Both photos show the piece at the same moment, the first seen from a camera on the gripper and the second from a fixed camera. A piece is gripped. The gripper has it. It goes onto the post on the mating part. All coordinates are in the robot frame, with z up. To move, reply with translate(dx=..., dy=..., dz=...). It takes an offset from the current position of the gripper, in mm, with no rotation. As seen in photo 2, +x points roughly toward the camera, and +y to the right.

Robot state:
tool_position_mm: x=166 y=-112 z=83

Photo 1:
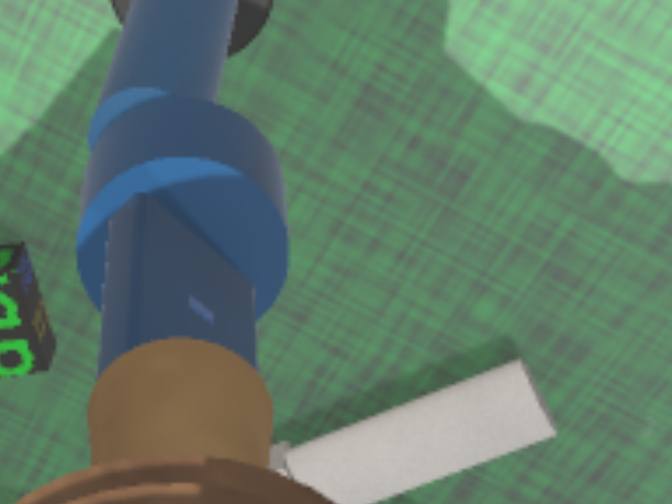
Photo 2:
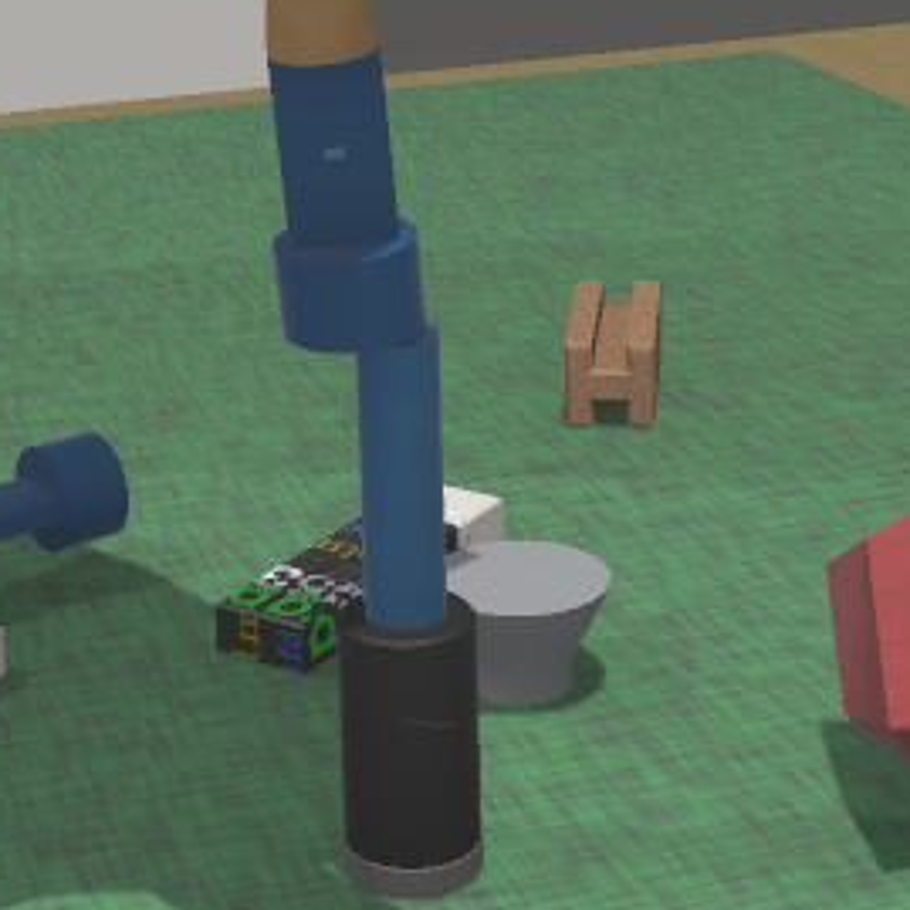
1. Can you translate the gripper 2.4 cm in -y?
translate(dx=0, dy=-24, dz=0)
